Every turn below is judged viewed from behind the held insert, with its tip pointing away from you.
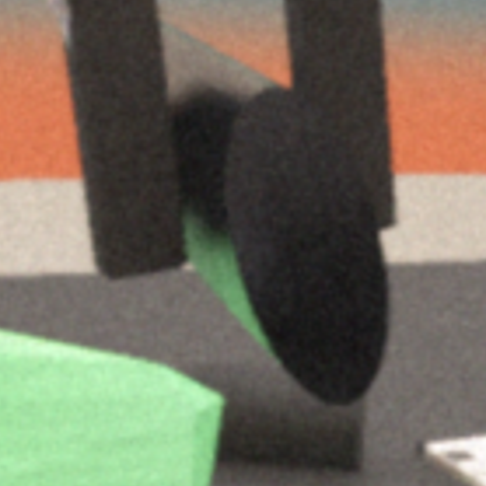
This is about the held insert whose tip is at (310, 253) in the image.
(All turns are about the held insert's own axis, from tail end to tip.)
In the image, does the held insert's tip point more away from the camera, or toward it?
toward
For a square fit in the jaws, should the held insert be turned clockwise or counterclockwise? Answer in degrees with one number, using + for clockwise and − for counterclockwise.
-11
